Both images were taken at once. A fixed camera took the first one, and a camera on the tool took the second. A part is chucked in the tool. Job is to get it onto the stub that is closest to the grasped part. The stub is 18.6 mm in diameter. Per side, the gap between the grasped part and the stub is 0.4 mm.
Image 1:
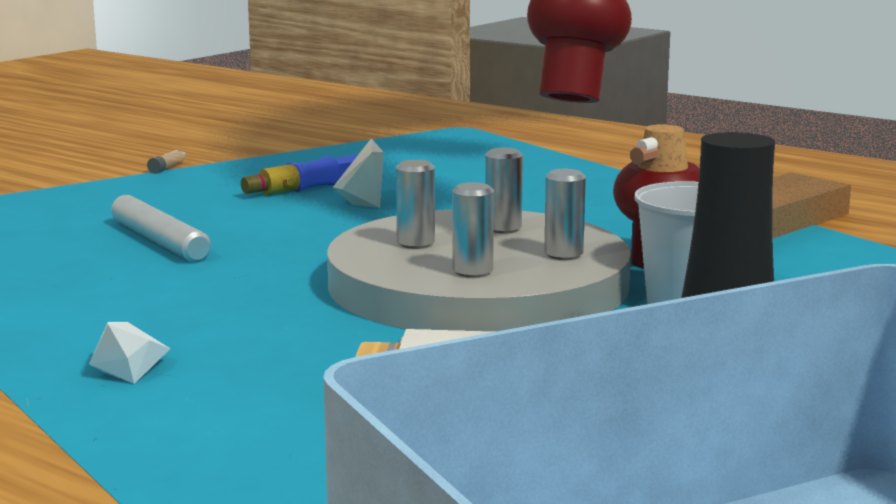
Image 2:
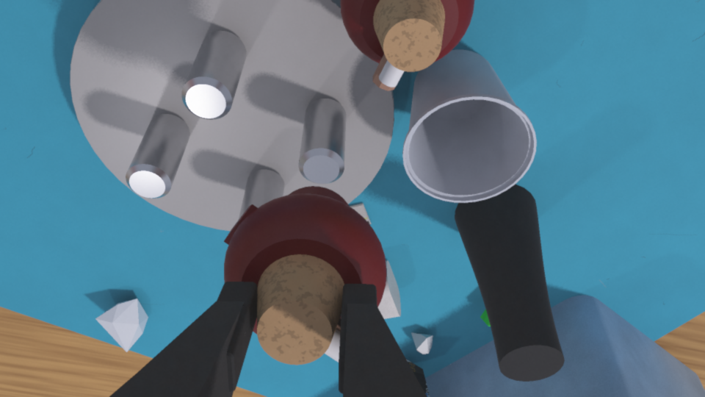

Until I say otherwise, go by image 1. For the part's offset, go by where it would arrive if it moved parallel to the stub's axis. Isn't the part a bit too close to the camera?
No
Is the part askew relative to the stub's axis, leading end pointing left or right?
left
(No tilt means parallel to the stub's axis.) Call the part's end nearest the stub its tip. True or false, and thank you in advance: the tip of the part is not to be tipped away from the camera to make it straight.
False
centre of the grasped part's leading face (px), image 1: [569, 97]
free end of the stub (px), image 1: [565, 172]
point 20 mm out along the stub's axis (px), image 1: [566, 130]
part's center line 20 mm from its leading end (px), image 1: [574, 54]
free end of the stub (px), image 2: [321, 169]
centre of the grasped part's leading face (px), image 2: [314, 222]
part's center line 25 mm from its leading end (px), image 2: [309, 253]
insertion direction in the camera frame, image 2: [0.01, -0.66, 0.75]
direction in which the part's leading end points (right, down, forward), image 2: [0.01, -0.36, 0.93]
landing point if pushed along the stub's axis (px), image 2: [319, 162]
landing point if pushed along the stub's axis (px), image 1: [567, 170]
